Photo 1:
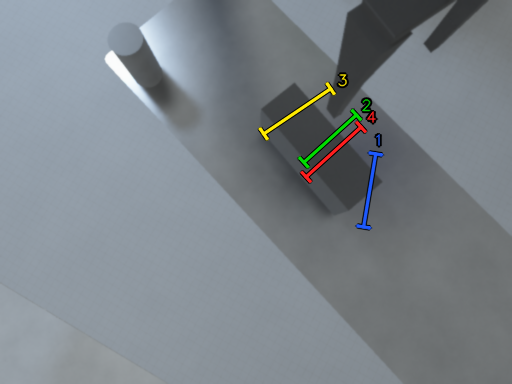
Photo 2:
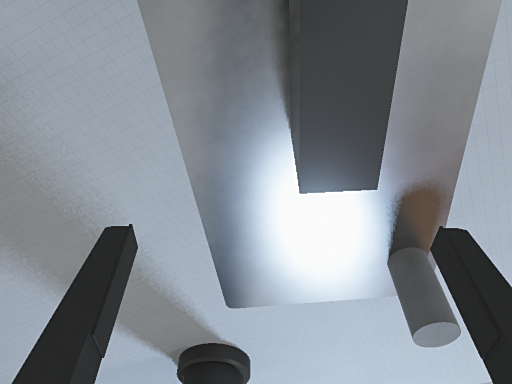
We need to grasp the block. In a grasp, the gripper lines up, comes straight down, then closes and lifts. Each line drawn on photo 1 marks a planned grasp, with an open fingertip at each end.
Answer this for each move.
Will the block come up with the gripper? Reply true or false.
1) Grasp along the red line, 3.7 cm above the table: true
